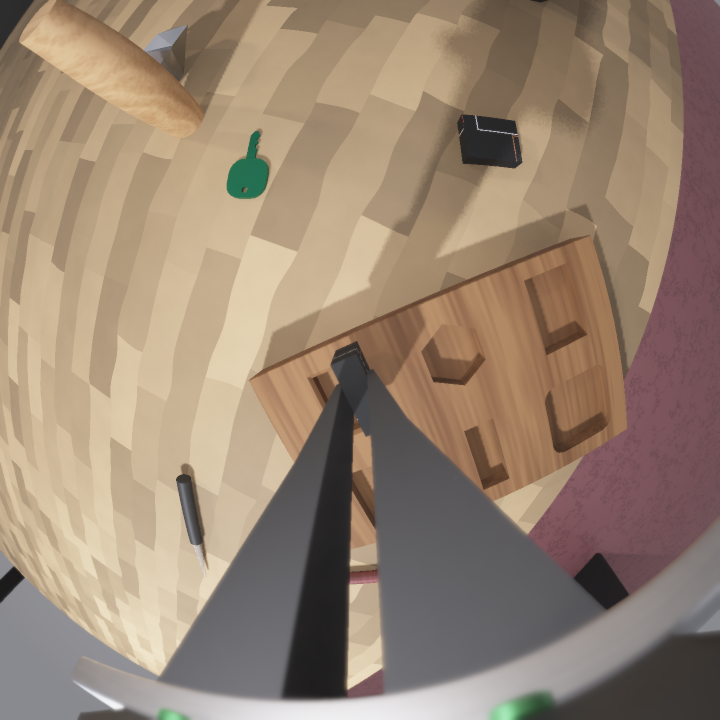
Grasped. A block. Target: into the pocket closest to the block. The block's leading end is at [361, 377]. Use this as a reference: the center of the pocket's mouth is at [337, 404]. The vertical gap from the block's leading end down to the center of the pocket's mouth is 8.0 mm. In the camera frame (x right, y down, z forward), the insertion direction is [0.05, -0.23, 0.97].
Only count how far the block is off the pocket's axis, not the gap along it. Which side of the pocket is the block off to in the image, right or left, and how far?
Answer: Right, 8.1 mm
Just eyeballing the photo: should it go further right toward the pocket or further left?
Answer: It should go further left.
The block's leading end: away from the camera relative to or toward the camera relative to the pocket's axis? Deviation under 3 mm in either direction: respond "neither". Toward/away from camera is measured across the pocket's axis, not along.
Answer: toward
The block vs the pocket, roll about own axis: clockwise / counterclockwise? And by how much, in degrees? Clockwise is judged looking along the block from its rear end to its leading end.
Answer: 0 deg
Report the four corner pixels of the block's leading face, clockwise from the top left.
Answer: [335, 350], [357, 340], [385, 402], [364, 411]
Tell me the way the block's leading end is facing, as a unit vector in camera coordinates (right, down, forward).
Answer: [0.00, -0.23, 0.97]
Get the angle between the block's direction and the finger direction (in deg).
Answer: 0 deg
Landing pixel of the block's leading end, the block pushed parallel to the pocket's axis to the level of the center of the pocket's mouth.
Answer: [361, 372]
